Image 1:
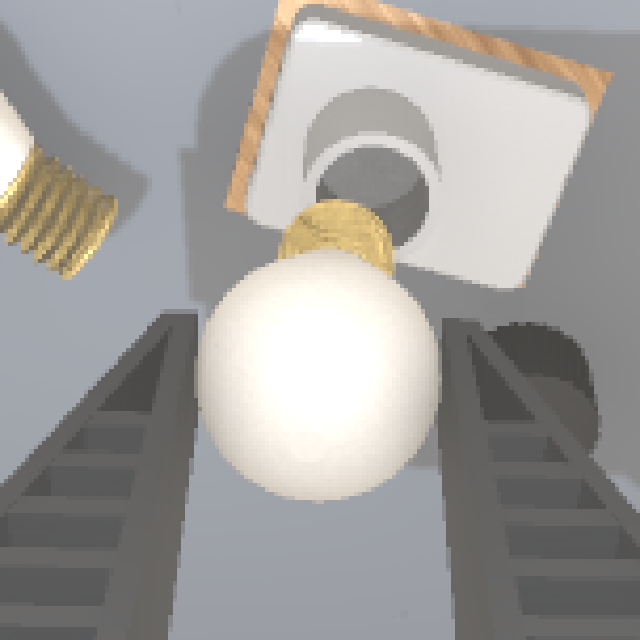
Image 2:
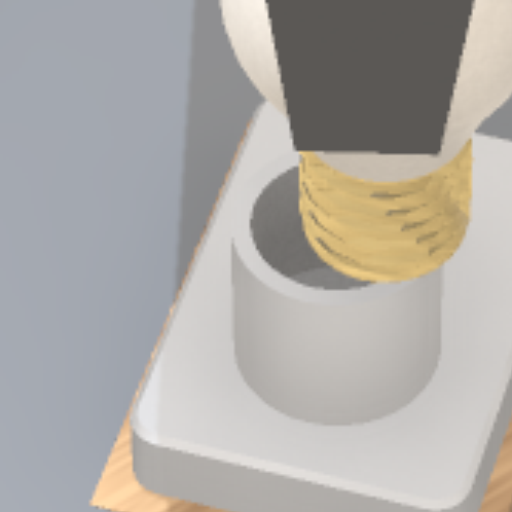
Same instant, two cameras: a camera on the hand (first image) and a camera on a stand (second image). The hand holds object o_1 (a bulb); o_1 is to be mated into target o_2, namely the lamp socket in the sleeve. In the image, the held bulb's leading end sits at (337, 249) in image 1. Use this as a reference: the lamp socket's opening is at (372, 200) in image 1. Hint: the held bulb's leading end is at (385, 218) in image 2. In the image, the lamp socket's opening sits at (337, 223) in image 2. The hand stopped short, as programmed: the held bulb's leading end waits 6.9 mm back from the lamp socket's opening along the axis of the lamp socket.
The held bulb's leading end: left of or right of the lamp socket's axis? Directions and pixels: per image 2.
right
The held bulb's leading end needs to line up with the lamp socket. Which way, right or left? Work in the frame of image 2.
left
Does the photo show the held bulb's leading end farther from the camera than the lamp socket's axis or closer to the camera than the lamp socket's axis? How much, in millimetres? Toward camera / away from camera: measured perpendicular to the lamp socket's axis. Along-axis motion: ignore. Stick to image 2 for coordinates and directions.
closer, 5.2 mm
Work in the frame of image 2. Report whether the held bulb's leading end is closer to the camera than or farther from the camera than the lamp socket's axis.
closer
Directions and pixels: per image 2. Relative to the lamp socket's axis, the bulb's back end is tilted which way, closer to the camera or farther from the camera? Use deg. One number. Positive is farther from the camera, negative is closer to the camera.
-4
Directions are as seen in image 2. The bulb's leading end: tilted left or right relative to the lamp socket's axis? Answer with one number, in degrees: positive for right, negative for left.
0
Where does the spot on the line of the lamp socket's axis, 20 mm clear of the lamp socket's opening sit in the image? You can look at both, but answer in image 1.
(375, 261)
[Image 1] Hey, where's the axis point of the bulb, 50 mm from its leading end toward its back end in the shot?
(309, 439)
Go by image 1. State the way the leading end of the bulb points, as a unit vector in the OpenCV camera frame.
[0.06, -0.56, 0.83]
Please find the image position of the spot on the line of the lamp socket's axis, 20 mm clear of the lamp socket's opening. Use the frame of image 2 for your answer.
(336, 89)
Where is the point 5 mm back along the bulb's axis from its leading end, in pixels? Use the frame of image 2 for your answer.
(385, 187)
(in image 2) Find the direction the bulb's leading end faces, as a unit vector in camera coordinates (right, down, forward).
[0.04, 0.62, 0.78]
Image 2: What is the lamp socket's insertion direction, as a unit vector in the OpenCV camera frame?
[0.03, 0.67, 0.74]
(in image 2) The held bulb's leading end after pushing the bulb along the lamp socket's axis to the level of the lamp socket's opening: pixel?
(384, 263)
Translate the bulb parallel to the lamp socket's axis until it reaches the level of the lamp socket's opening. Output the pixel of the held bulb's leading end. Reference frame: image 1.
(337, 229)
